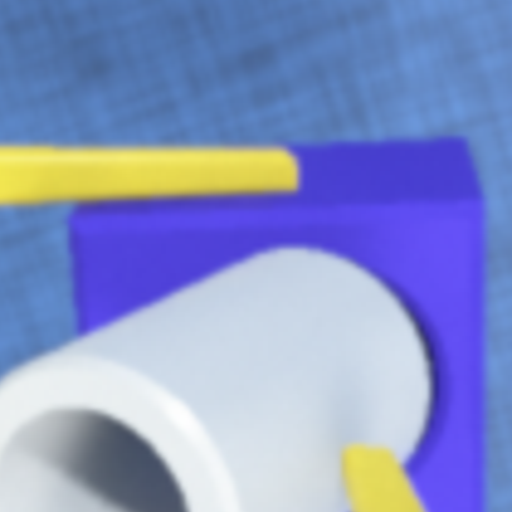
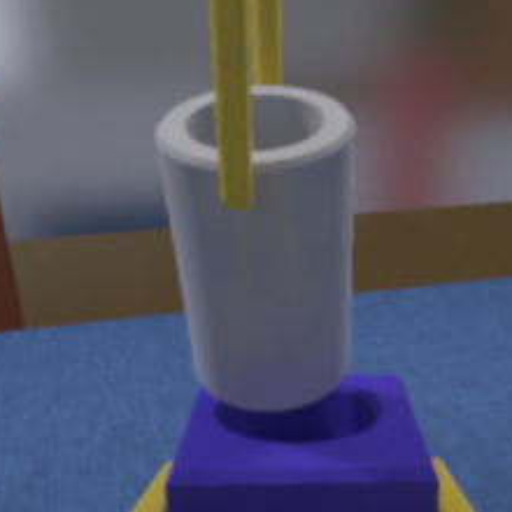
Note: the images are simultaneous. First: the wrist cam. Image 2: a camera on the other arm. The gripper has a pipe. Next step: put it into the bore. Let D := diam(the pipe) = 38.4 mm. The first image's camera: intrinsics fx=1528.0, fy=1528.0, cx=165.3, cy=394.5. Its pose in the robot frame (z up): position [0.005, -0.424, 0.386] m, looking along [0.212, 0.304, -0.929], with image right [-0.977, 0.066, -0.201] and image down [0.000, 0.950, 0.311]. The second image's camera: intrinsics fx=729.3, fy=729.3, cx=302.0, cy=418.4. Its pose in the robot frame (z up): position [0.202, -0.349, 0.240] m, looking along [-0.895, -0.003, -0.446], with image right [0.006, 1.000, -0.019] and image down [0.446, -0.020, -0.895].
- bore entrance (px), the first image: (310, 389)
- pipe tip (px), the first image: (304, 377)
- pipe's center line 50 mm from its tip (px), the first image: (130, 492)
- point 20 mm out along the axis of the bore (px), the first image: (303, 433)
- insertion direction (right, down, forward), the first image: [0.14, -0.32, 0.94]
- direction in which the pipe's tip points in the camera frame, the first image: [0.49, -0.29, 0.82]
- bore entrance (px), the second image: (299, 408)
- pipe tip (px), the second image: (272, 358)
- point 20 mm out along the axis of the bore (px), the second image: (297, 332)
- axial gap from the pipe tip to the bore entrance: 13.5 mm
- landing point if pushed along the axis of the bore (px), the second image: (274, 408)
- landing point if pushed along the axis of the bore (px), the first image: (308, 350)
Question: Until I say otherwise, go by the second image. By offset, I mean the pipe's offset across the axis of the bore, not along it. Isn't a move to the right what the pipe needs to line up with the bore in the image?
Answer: Yes
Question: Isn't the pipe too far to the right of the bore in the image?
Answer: No
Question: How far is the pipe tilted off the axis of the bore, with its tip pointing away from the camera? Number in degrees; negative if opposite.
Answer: 22
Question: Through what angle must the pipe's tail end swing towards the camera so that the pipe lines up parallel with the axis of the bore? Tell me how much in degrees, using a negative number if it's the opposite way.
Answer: -22
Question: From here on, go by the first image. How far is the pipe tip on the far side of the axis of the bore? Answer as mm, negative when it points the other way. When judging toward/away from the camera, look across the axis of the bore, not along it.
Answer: -6.3
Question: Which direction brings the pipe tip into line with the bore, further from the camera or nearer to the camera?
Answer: further
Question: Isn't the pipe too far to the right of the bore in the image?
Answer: No
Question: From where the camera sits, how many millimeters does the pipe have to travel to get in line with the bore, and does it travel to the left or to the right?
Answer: 1.2 mm, to the right
